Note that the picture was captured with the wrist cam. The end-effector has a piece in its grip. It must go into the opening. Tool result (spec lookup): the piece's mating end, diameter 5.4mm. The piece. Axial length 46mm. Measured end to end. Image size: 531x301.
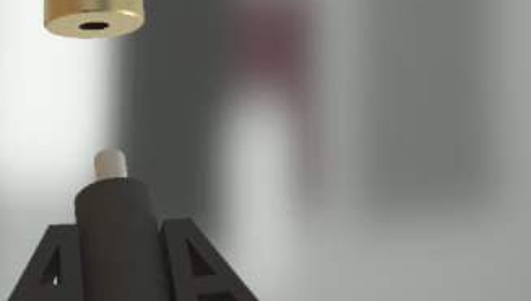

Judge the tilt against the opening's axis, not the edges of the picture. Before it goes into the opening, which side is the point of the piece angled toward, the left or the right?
It's angled toward the left.
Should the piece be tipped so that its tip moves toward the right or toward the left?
Its tip should move toward the right.
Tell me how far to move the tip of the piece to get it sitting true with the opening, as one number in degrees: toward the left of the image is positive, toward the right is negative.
-3°
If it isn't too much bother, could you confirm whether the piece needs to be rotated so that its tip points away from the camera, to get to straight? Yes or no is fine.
No
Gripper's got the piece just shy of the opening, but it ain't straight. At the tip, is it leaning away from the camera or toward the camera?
Away
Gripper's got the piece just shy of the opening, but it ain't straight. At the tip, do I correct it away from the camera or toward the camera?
Toward
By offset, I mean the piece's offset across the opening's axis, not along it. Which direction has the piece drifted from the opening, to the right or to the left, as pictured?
It has drifted to the right.
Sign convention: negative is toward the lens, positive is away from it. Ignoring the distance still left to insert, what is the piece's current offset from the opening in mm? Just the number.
2.3
